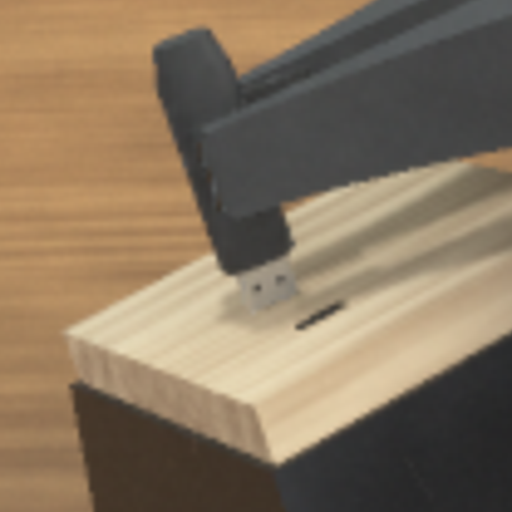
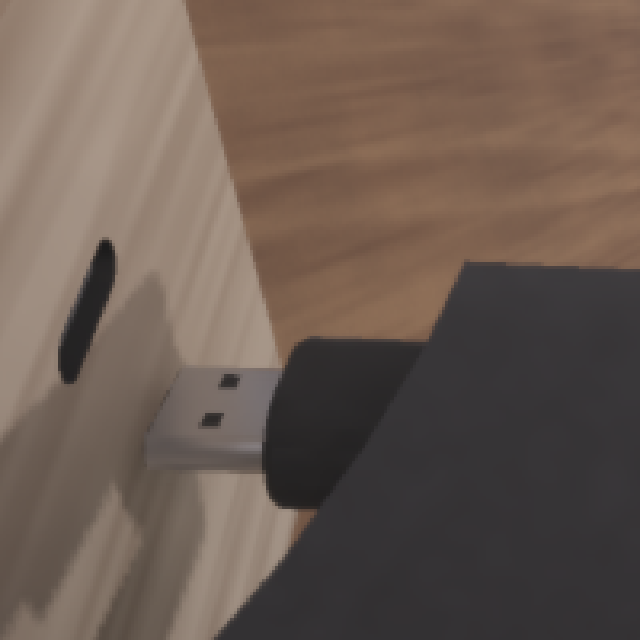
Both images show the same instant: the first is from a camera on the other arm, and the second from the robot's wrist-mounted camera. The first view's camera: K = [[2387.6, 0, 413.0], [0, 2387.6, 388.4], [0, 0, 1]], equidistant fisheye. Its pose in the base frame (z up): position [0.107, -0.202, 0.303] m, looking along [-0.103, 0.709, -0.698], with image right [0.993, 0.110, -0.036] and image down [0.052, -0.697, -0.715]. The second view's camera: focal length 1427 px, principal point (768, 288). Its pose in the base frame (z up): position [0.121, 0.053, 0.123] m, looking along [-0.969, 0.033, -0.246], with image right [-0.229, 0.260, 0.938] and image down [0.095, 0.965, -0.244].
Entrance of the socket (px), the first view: (321, 315)
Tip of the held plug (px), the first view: (273, 302)
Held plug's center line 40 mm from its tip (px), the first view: (185, 52)
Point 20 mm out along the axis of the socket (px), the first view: (278, 189)
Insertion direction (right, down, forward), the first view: [0.29, 0.87, 0.39]
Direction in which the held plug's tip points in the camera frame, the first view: [0.29, 0.87, 0.39]
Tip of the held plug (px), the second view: (164, 415)
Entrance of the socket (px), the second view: (88, 309)
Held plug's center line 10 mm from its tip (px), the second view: (340, 422)
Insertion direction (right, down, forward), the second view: [-1.00, -0.04, -0.07]
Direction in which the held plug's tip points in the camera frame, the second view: [-1.00, -0.04, -0.07]
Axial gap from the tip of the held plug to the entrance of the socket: 1.0 mm
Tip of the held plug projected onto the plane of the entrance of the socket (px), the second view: (146, 415)
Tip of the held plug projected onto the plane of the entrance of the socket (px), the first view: (275, 308)

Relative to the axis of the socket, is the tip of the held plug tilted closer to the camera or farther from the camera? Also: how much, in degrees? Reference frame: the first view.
0°

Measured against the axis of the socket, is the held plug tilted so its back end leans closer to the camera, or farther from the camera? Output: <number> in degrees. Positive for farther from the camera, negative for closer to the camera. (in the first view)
0

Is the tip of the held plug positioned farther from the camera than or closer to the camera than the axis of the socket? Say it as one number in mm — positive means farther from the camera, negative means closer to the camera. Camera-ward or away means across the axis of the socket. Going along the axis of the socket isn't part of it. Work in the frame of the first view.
9.3

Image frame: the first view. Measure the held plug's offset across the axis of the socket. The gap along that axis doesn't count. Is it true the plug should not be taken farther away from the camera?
Yes

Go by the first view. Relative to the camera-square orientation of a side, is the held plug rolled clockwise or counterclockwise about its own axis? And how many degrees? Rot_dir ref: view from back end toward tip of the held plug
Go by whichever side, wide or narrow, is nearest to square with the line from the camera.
Unclear from this view: somewhere between 9° clockwise and 32° counterclockwise. A closer look or another angle would help.

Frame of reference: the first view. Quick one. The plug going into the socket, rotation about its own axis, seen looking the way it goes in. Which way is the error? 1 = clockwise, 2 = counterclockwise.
1

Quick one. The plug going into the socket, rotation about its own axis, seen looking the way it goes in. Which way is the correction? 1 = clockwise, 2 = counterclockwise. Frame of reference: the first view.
2
